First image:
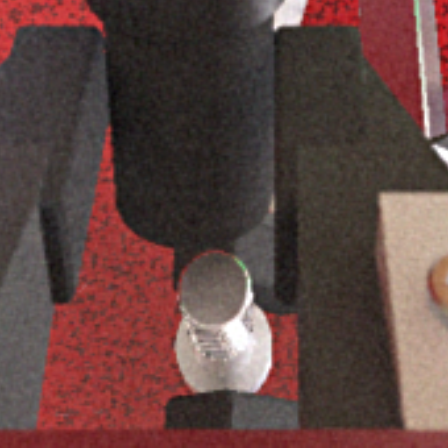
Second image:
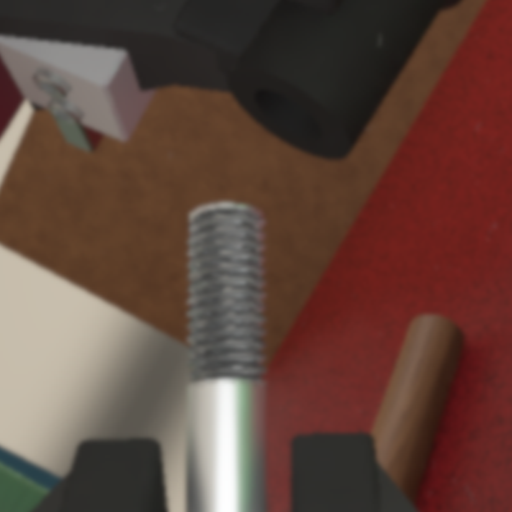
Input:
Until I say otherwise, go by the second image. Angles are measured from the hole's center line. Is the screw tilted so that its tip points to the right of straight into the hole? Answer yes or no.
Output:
no
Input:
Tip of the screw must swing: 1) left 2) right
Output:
2
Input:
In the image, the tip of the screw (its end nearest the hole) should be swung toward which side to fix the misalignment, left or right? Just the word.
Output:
right
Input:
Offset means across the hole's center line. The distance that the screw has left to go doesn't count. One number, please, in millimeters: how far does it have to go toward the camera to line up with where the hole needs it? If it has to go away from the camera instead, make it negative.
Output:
-1.8 mm
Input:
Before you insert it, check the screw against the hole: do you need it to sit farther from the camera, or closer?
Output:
Farther
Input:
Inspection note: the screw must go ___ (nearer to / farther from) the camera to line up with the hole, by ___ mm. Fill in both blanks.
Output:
Farther from, 1.8 mm
